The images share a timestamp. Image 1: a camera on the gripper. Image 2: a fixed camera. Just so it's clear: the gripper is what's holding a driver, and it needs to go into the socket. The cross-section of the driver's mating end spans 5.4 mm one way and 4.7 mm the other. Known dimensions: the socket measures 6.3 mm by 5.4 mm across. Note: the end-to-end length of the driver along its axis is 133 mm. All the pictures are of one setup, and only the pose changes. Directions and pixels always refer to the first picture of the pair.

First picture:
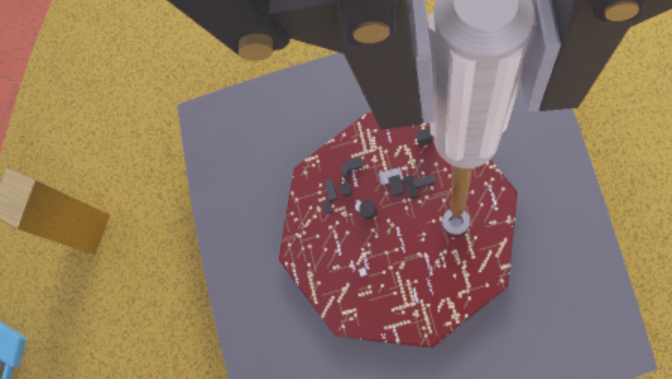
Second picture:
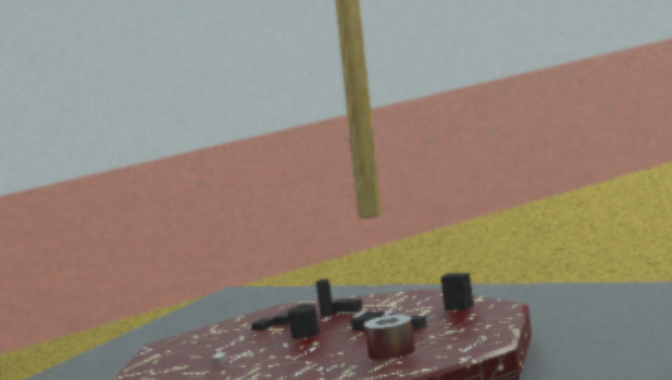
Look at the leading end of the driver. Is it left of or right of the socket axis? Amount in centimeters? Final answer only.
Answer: 0.04 cm right
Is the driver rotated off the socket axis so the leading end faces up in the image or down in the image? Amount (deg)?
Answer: 1° down
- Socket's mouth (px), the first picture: (456, 220)

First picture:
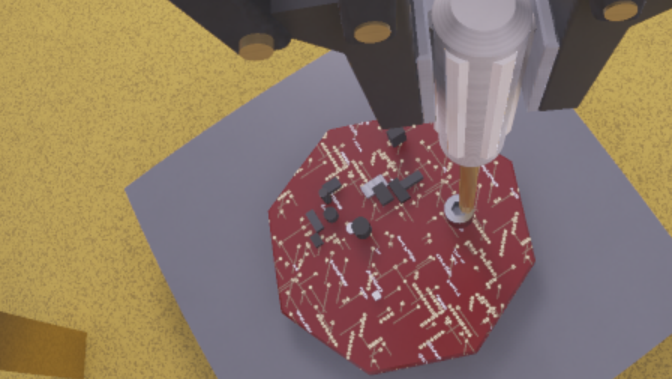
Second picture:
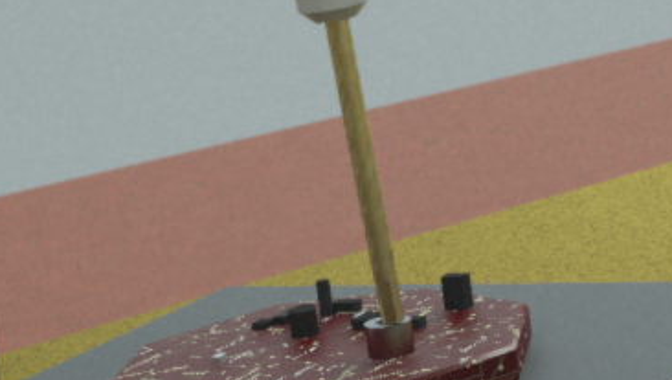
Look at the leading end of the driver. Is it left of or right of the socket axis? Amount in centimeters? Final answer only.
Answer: 0.24 cm right
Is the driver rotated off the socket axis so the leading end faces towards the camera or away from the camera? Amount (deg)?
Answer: 4° away
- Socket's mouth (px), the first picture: (459, 208)
